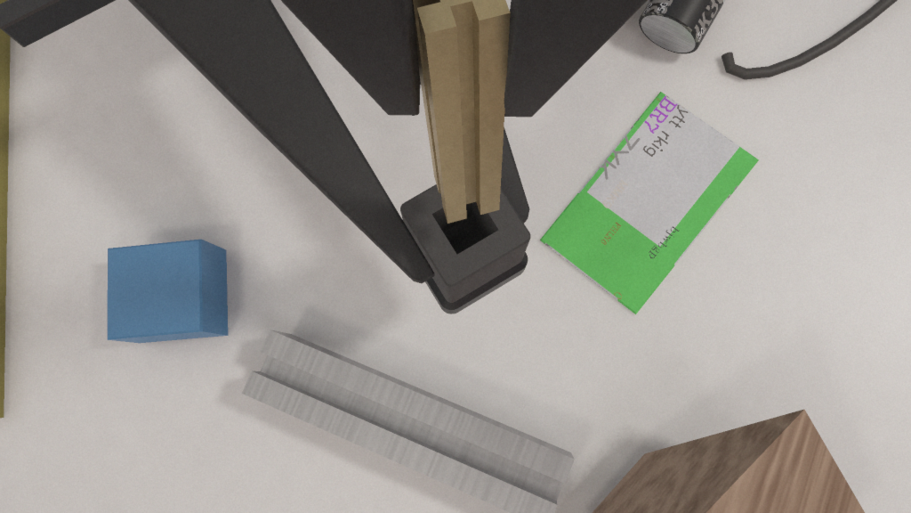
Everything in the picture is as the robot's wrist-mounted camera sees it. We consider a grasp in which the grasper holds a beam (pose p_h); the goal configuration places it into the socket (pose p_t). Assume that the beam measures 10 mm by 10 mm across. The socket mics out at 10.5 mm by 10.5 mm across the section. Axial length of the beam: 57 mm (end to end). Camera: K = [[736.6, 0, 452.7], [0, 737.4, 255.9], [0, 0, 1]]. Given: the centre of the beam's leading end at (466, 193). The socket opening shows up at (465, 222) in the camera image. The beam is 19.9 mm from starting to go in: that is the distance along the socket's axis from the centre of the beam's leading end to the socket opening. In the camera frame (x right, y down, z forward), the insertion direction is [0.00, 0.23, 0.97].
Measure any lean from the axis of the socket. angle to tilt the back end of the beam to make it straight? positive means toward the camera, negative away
+6°
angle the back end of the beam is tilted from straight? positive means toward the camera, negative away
-6°
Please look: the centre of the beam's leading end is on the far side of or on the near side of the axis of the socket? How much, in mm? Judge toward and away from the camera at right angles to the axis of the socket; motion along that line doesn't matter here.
far side, 0.1 mm
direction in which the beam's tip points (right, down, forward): [0.04, 0.33, 0.94]
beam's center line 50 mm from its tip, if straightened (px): (472, 67)
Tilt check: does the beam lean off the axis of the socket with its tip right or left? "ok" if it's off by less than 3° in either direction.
ok
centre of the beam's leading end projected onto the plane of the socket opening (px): (465, 221)
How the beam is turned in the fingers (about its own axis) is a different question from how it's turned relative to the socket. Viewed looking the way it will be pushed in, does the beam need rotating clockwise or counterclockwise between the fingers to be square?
clockwise
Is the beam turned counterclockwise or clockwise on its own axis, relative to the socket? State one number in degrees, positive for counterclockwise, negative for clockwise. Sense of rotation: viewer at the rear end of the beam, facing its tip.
-16
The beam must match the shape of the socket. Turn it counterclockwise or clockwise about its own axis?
counterclockwise
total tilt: 6°
